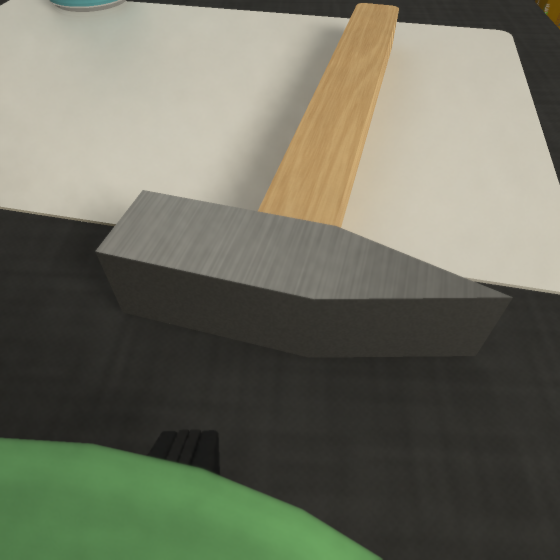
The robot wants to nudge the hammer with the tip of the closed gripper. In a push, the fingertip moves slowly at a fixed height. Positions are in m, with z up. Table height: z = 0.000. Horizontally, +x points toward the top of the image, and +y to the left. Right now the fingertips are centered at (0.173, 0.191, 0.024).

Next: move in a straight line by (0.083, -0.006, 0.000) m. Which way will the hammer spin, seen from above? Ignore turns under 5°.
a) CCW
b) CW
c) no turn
b

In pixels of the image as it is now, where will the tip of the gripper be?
(240, 217)

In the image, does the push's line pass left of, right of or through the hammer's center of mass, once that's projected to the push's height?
Left of it

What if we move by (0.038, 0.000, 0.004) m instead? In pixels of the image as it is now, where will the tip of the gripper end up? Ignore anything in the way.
(207, 315)

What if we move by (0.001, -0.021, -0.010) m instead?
(284, 472)
